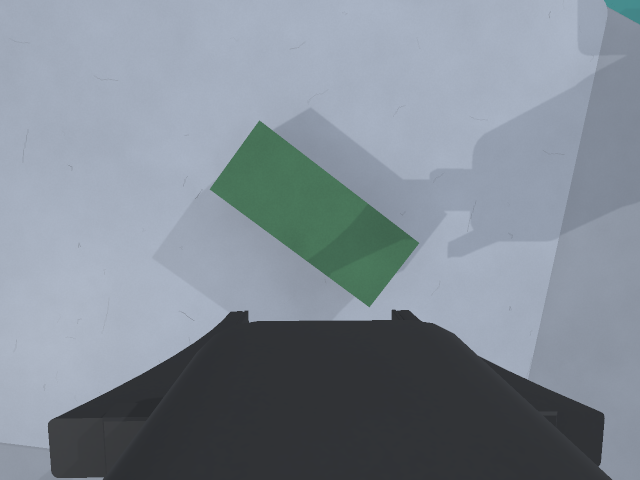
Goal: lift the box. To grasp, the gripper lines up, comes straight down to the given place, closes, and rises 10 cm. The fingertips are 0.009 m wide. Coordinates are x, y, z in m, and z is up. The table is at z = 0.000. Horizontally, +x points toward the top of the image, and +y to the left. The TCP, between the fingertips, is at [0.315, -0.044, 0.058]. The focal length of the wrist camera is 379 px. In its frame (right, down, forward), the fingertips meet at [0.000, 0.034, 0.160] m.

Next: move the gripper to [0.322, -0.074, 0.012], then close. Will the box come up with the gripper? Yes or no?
No

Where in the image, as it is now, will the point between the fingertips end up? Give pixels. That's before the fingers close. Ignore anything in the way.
[374, 280]

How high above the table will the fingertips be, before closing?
0.012 m

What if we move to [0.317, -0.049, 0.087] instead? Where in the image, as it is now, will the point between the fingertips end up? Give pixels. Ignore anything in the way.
[339, 339]

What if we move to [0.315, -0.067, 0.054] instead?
[373, 316]
